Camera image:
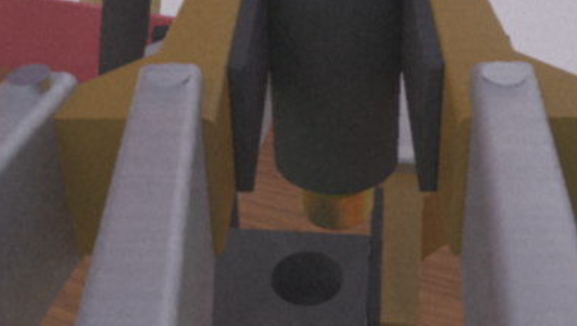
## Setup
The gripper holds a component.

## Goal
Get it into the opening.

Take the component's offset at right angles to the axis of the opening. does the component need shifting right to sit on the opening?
no
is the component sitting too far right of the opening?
yes
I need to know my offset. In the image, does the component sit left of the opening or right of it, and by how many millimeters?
Right of it, 5 mm
